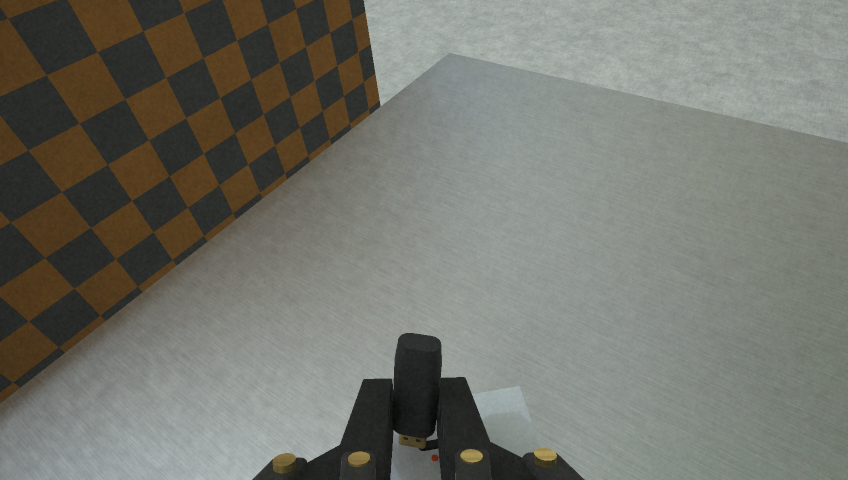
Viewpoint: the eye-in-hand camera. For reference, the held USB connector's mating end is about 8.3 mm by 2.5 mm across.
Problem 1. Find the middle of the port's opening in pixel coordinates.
(432, 444)
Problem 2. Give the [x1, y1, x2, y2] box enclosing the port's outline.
[418, 438, 447, 451]
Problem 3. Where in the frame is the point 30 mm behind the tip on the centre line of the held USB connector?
(417, 366)
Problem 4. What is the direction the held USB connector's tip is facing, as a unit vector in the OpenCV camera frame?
[-0.06, 0.88, 0.47]
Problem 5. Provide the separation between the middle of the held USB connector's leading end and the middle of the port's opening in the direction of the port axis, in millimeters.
2 mm
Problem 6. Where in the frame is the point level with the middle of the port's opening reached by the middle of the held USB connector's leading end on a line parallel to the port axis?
(412, 447)
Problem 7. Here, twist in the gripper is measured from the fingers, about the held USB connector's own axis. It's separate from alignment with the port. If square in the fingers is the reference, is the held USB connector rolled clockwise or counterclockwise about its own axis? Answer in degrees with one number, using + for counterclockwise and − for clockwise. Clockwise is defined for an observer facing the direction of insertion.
-10
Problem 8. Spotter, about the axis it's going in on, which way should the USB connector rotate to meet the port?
Counterclockwise
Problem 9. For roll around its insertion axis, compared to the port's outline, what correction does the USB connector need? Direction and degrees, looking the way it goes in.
Counterclockwise 16°
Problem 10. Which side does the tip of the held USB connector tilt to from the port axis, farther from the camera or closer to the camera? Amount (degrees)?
Closer, 8°
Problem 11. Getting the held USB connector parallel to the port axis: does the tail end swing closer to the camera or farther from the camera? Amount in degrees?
Closer, 8°
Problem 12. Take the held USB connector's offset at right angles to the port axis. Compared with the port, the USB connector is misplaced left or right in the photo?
Left
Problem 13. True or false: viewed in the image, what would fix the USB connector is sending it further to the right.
True
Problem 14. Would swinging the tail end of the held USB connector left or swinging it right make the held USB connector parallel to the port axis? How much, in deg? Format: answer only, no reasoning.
Left, 11°
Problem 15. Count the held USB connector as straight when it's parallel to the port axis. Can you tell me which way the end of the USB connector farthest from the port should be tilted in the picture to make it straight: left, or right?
Left
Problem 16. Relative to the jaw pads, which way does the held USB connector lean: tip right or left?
Left
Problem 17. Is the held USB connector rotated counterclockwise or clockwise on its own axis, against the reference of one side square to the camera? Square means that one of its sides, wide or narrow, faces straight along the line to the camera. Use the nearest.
Clockwise
